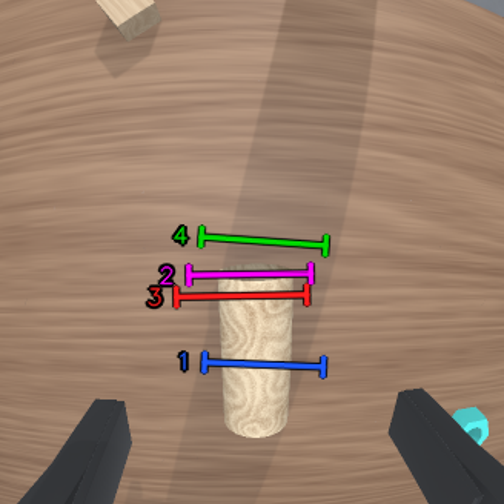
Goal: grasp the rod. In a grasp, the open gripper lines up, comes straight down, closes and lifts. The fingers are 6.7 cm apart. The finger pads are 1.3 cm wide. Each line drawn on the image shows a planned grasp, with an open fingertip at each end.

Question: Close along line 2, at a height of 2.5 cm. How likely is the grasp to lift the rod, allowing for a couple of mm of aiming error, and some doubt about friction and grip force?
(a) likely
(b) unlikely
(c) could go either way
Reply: a
